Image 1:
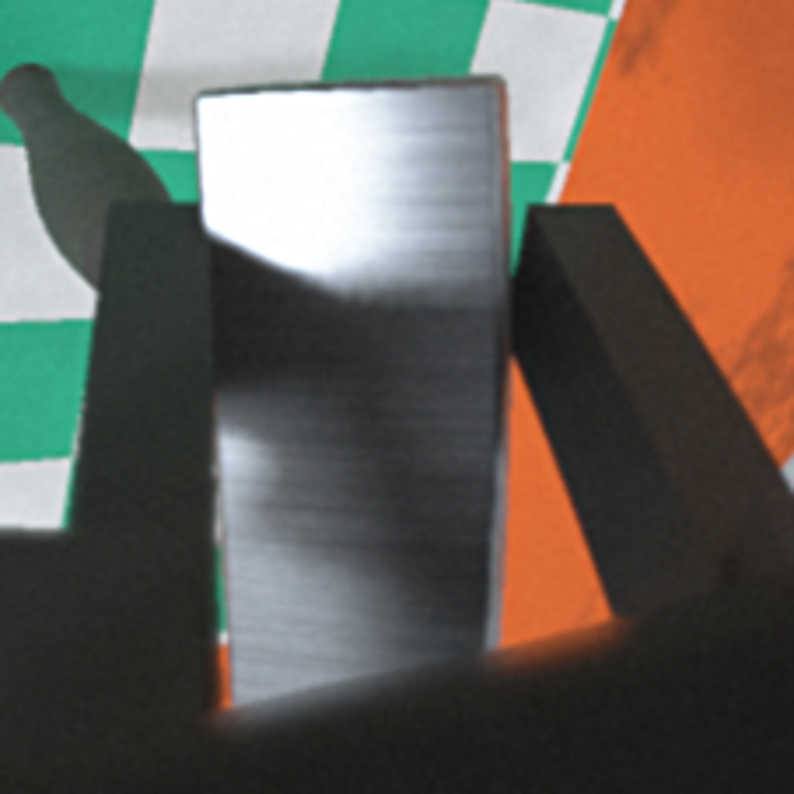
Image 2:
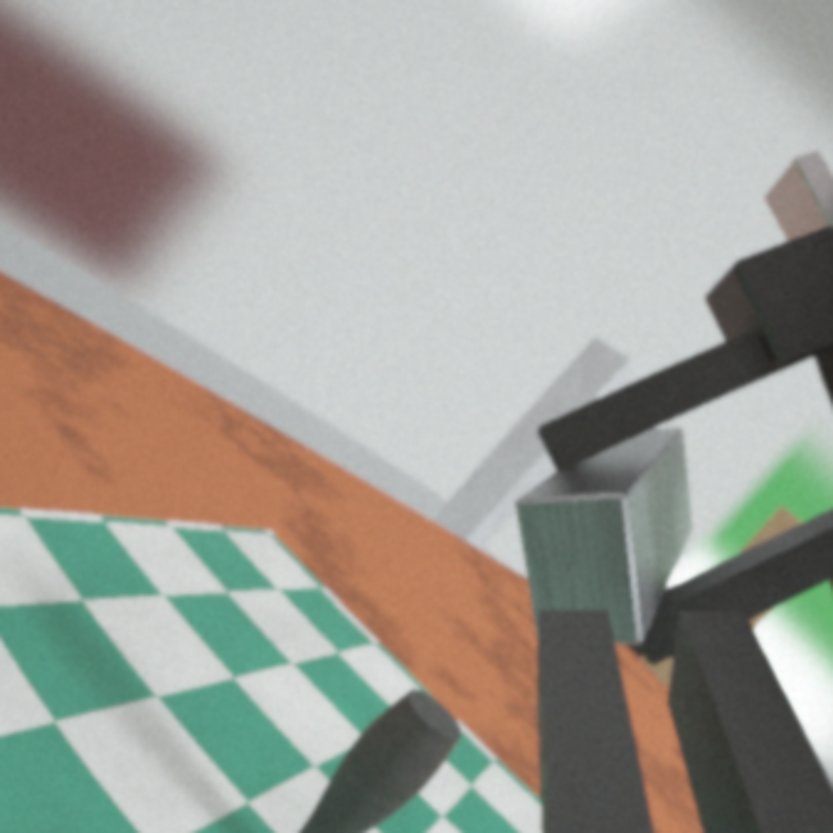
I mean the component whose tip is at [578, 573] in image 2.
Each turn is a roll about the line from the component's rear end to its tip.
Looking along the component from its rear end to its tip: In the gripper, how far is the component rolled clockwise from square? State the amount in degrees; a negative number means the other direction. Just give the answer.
-20

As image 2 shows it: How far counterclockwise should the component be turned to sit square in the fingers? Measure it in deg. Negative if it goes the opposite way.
20

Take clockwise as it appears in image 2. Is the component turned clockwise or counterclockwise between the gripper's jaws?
clockwise

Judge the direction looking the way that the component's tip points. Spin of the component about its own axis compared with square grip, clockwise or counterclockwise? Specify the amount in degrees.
counterclockwise, 20°
